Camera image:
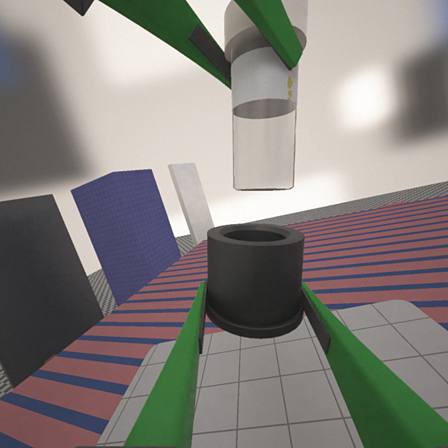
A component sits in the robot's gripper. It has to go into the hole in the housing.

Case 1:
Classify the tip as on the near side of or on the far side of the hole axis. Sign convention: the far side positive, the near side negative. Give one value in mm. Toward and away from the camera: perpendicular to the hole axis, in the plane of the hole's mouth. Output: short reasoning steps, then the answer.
Tip at [262, 189], hole at [254, 232]
Gap along the axis ≈ 17.9 mm
Pushed straight in, it lands at [261, 230]
Its miss has a component of 2.3 px to the far side
Scale that way ≈ 0.5 px/mm
Offset = 2.3 / 0.5 = 4.6 mm
Answer: 4.6

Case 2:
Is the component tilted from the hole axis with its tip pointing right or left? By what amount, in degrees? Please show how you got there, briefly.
Tip at [262, 189]
50 mm back along its center line: [264, 60]
If it were straight, that would be at [266, 61]
The difference has a component of 2.8 px left
At about 2.61 px/mm, that's 2.8 / 2.61 = 1.1 mm
Its rear end leans asin(1.1 / 50) = 1° that way, so its tip points right
Answer: 1° right

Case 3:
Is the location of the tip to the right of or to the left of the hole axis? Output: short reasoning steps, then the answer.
Tip at [262, 189], hole at [254, 232]
Gap along the axis ≈ 17.9 mm
Pushed straight in, it lands at [261, 230]
Its miss has a component of 7.3 px right
Scale that way ≈ 2.32 px/mm
Offset = 7.3 / 2.32 = 3.1 mm
Answer: right

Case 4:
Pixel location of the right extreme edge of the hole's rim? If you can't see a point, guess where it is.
[286, 233]

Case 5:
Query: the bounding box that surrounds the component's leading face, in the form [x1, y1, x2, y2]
[236, 188, 290, 191]

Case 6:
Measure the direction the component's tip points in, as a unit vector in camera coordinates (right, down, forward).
[0.02, 0.98, 0.18]

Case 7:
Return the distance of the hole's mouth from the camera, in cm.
9.3 cm

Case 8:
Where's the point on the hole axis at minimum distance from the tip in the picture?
[255, 189]
